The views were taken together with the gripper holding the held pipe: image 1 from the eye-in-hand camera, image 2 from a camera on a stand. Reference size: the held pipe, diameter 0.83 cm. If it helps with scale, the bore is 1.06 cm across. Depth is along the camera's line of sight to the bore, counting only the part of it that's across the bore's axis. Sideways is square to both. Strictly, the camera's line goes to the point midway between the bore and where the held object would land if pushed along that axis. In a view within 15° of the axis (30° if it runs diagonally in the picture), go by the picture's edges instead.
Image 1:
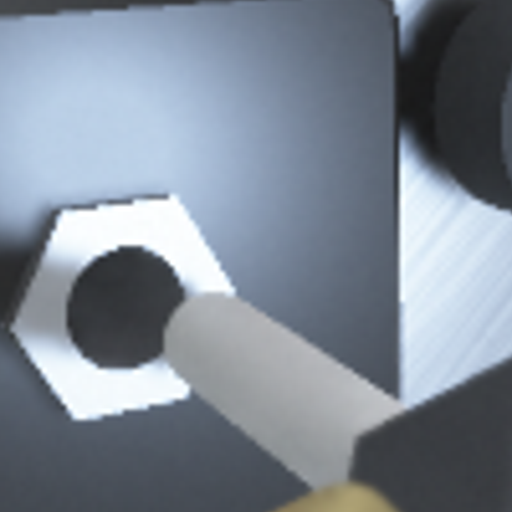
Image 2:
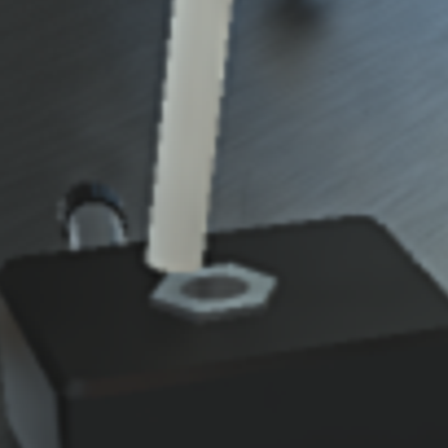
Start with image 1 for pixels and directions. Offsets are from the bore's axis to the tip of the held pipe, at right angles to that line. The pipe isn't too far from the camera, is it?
Yes, it is.
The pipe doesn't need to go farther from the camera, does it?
No, it doesn't.
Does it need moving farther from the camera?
No.
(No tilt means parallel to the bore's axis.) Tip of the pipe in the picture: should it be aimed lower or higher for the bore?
lower
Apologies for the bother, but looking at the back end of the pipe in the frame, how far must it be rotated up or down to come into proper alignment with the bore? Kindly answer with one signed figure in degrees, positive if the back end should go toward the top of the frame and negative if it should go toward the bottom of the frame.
+4.2°
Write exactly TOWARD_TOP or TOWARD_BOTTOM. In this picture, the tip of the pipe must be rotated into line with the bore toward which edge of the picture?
TOWARD_BOTTOM
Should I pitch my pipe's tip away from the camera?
No.
